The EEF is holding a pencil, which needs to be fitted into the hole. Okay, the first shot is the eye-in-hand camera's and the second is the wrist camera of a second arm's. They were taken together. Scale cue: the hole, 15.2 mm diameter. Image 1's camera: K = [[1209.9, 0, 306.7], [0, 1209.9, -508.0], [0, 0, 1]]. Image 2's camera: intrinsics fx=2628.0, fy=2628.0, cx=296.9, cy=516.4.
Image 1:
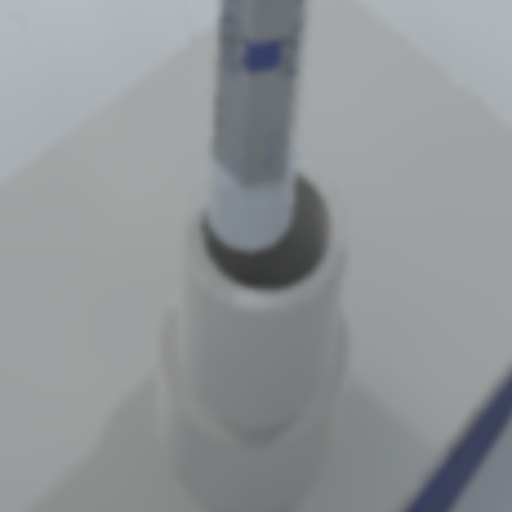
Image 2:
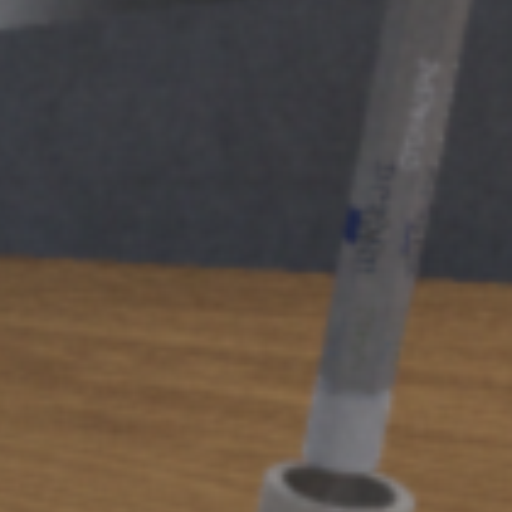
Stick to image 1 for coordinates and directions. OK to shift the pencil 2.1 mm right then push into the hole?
Yes. It's already straight, so go ahead.
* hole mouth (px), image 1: (266, 224)
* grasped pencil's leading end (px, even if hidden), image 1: (249, 213)
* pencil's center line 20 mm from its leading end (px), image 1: (258, 95)
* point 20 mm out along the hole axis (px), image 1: (277, 108)
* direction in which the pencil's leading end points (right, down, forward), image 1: [-0.07, 0.90, 0.44]
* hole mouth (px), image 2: (340, 487)
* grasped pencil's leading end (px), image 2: (338, 466)
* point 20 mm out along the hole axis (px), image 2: (370, 337)
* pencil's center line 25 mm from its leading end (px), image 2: (375, 279)
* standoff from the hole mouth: 1.9 mm
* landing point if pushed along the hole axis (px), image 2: (335, 481)
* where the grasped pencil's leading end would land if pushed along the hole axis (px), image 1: (248, 224)
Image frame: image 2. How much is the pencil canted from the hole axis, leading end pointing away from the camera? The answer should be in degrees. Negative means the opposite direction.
0
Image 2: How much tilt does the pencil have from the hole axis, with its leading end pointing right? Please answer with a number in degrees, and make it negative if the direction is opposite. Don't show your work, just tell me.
0
